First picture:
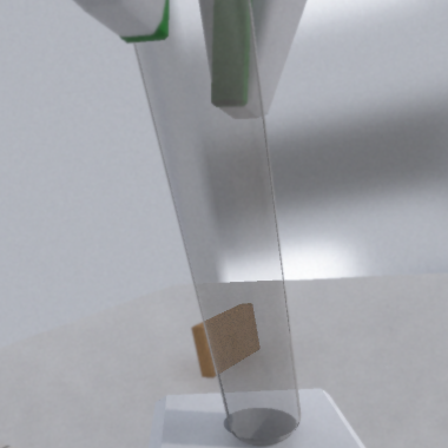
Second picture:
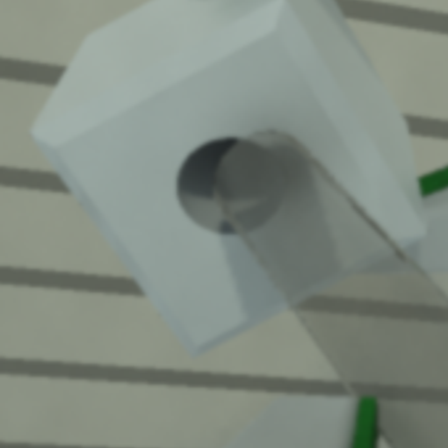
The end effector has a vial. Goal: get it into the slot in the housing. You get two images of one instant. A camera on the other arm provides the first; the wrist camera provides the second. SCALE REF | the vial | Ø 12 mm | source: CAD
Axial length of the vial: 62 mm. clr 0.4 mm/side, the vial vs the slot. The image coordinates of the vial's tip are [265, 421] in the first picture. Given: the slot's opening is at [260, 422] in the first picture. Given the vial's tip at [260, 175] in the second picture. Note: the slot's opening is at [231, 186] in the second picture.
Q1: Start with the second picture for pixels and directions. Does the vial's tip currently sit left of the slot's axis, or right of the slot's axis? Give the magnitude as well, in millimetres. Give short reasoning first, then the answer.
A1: Leading end at [260, 175], slot at [231, 186]
Gap along the axis ≈ 2.1 mm
Pushed straight in, it lands at [261, 167]
Its miss has a component of 27.6 px right
Scale that way ≈ 8.53 px/mm
Offset = 27.6 / 8.53 = 3.2 mm
Answer: Right, 3.2 mm
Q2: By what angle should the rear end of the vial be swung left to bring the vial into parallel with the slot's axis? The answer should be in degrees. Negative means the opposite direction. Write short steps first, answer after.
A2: Leading end at [260, 175]
30 mm back along its center line: [363, 299]
If it were straight, that would be at [245, 312]
The difference has a component of 115.4 px right
At about 10.67 px/mm, that's 115.4 / 10.67 = 10.8 mm
Its rear end leans asin(10.8 / 30) = 21° that way, so its leading end points left
Answer: 21
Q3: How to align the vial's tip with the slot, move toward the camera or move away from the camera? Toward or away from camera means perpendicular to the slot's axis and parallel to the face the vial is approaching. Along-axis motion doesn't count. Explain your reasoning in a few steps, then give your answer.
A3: The second picture: leading end at [260, 175], slot at [231, 186]
The first picture: leading end at [265, 421], slot at [260, 422]
Let g be the gap along the axis, d the offset away from the second picture's camera, and s the offset to the right in the second picture
s ≈ 3.2 mm
In the second picture it looks -1.7 mm out along the axis: 0.43 g + 0.9 d - 0.02 s = -1.7
In the first picture it looks 0.1 mm out along the axis: 0.91 g + 0.21 d - 0.37 s = 0.1
Solving: g = 2.1 mm, d = -2.8 mm
Answer: Away
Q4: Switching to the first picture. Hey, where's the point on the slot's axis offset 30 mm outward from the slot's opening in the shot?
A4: [260, 245]
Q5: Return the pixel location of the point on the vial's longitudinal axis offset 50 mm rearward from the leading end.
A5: [201, 80]
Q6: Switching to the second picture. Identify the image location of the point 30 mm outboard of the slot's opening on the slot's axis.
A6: [208, 324]
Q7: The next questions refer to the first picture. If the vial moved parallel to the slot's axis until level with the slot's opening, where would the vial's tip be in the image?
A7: [265, 433]
